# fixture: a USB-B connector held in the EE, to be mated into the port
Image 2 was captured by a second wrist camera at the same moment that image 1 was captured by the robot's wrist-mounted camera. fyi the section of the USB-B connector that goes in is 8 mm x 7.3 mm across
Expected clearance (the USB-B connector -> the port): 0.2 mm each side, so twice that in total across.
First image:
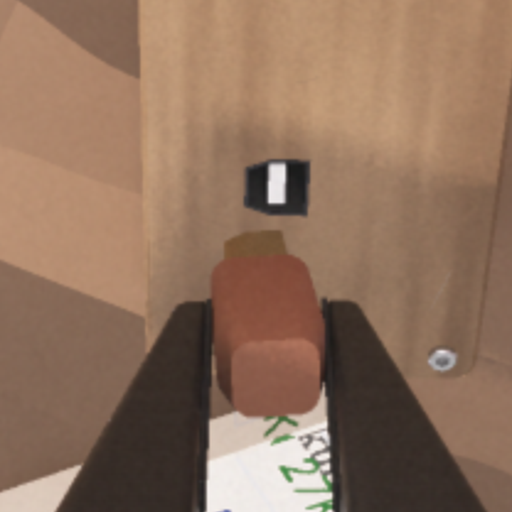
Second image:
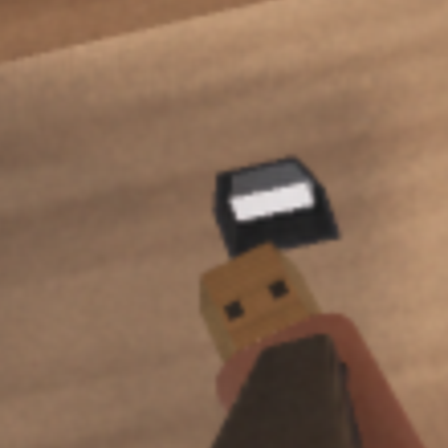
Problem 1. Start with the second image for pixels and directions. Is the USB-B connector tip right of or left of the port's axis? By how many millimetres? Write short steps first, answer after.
Tip at [249, 291], port at [271, 207]
Gap along the axis ≈ 15.1 mm
Pushed straight in, it lands at [258, 176]
Its miss has a component of 15.2 px left
Scale that way ≈ 12.28 px/mm
Offset = 15.2 / 12.28 = 1.2 mm
Final answer: Left, 1.2 mm

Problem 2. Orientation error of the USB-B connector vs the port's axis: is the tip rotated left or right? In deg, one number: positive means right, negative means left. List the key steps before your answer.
Tip at [249, 291]
10 mm back along its center line: [289, 370]
If it were straight, that would be at [242, 378]
The difference has a component of 46.3 px right
At about 14.03 px/mm, that's 46.3 / 14.03 = 3.3 mm
Its back end leans asin(3.3 / 10) = 19° that way, so its tip points left
Final answer: -19

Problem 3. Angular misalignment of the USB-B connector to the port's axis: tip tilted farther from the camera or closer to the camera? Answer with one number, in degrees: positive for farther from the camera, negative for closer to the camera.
3

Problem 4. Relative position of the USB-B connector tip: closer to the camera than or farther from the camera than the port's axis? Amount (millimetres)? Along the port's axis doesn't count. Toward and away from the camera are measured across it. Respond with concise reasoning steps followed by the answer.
The second image: tip at [249, 291], port at [271, 207]
The first image: tip at [252, 260], port at [276, 187]
Let g be the gap along the axis, d the offset away from the second image's camera, and s the offset to the right in the second image
s ≈ -1.2 mm
In the second image it looks 6.3 mm out along the axis: 0.58 g + 0.81 d = 6.3
In the first image it looks -3.2 mm across the axis (right is positive): 0.92 d + 0.38 s = -3.2
Solving: g = 15.0 mm, d = -3.0 mm
Final answer: Closer, 3.0 mm

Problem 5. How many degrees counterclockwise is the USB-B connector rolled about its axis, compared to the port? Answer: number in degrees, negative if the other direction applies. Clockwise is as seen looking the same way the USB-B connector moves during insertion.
2

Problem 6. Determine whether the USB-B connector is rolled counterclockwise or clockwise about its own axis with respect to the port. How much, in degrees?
Counterclockwise, 2°
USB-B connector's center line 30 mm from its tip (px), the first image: [273, 364]
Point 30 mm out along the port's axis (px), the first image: [280, 343]
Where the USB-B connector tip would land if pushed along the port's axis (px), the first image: [253, 188]
